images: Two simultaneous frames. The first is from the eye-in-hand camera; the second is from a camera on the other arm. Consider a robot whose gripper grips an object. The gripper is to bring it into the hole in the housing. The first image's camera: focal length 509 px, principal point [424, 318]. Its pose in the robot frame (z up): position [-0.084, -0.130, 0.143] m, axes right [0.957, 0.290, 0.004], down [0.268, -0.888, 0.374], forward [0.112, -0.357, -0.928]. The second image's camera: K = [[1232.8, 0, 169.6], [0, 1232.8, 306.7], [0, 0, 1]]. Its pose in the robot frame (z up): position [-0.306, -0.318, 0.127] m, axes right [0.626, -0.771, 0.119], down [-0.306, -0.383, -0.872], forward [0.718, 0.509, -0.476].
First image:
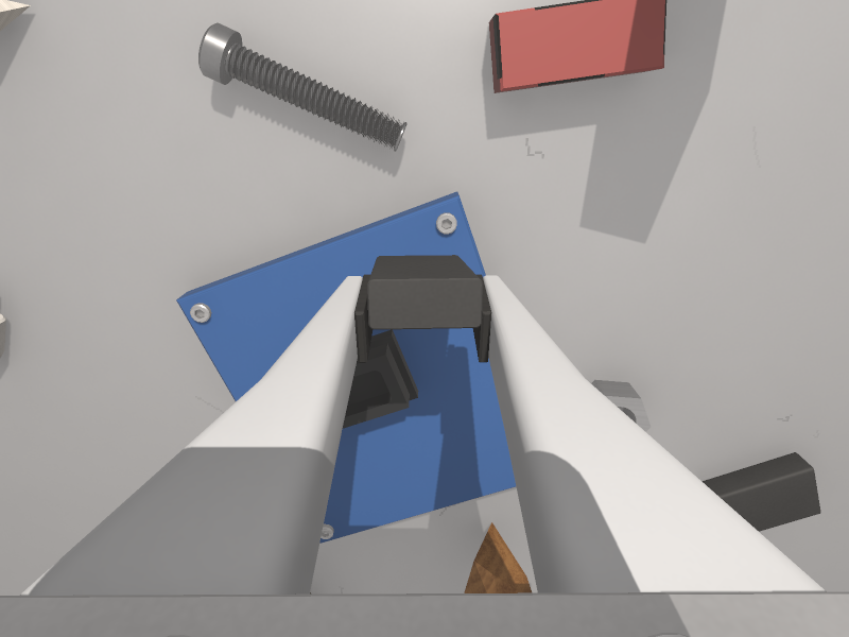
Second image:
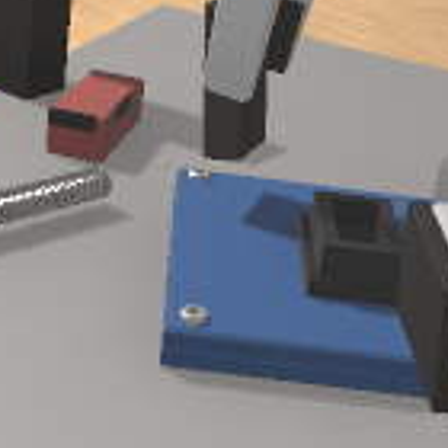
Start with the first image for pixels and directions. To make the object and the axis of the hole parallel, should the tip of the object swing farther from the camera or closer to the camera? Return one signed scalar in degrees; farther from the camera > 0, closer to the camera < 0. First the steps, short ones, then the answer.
Tip at [418, 274]
30 mm back along its center line: [424, 298]
If it were straight, that would be at [417, 319]
The difference has a component of 21.2 px closer to the camera
At about 4.85 px/mm, that's 21.2 / 4.85 = 4.4 mm
Its rear end leans asin(4.4 / 30) = 8° that way, so its tip points farther from the camera
Final answer: -8
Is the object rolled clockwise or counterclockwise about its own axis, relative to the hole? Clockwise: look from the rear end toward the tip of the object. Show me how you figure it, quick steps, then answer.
Across its tip, its midline runs from [376, 274] to [460, 273]
Matched to the hole, that would run from [379, 288] to [457, 259]
So it's rolled about 20° clockwise
Final answer: Clockwise
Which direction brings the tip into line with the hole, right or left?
Left
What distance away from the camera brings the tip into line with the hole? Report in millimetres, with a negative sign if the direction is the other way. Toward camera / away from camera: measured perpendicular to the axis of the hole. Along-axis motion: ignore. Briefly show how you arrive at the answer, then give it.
The first image: tip at [418, 274], hole at [348, 397]
The second image: tip at [234, 148], hole at [359, 220]
Let g be the gap along the axis, d the offset away from the first image's camera, and s the offset to the right in the first image
s ≈ 12.2 mm
In the first image it looks -33.4 mm out along the axis: 0.53 g + 0.85 d - 0.07 s = -33.4
In the second image it looks 11.0 mm out along the axis: 0.92 g - 0.14 d + 0.37 s = 11.0
Solving: g = 1.1 mm, d = -39.0 mm
Final answer: 39.0
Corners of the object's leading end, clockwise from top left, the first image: [375, 255], [460, 254], [459, 291], [376, 293]
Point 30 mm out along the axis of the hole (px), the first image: [330, 467]
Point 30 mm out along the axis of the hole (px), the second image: [387, 88]
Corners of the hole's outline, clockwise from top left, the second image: [330, 197], [378, 203], [390, 246], [338, 239]
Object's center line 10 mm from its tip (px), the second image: [235, 107]
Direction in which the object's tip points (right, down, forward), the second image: [-0.01, 0.92, 0.39]
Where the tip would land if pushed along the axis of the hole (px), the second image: [233, 153]
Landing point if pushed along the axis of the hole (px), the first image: [418, 272]
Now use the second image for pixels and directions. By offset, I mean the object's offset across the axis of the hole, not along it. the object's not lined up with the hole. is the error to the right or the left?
to the left
